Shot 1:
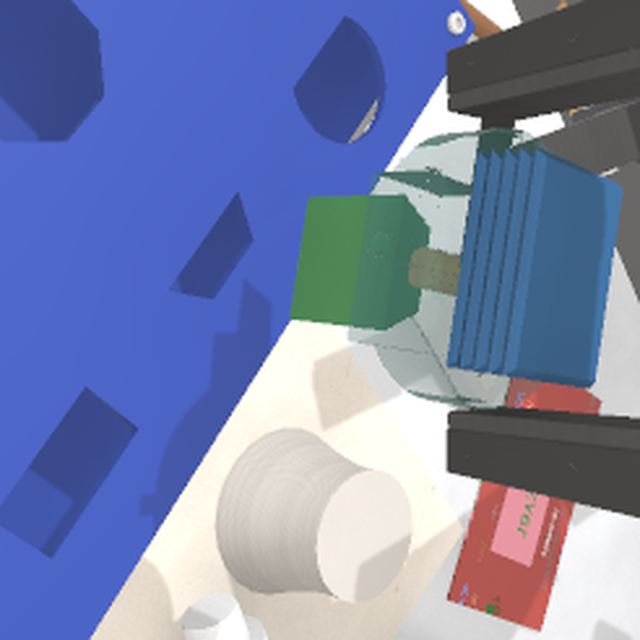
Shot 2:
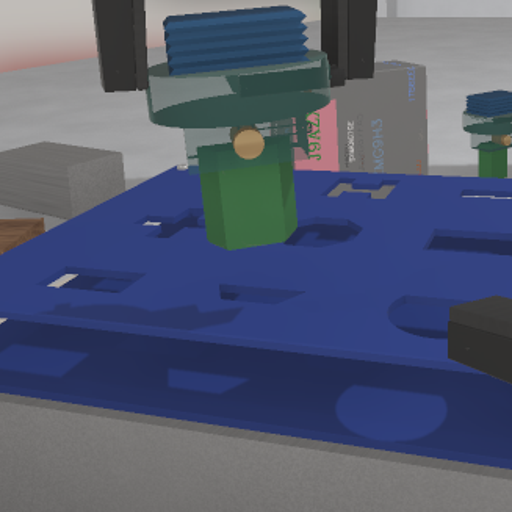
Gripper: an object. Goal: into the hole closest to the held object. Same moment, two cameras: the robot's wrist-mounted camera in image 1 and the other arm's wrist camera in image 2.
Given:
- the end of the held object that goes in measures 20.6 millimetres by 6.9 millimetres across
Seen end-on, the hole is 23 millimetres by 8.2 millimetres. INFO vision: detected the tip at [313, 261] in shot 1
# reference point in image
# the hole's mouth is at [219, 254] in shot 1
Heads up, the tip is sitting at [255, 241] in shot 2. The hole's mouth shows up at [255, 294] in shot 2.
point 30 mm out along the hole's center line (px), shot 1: [332, 251]
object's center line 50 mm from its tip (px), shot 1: [567, 274]
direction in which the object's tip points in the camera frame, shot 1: [-0.67, -0.08, 0.74]
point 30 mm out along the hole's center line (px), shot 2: [247, 171]
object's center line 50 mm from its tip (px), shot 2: [231, 16]
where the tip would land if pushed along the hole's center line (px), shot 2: [259, 308]
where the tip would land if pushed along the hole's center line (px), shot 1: [255, 262]
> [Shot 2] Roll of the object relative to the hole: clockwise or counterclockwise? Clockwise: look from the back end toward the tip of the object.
counterclockwise
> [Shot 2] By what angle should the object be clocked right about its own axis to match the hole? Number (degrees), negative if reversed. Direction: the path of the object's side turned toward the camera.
-30
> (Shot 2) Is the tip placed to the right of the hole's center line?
yes
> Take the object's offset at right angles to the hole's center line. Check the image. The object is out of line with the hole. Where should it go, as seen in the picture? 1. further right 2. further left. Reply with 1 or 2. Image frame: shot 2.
2
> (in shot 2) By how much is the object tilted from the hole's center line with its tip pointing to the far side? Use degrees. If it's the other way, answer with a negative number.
1
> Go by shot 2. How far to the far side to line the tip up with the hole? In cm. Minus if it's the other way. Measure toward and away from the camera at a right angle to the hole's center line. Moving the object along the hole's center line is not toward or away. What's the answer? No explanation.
0.81
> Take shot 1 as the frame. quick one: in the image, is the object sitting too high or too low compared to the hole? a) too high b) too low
b
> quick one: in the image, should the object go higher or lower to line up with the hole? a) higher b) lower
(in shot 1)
a
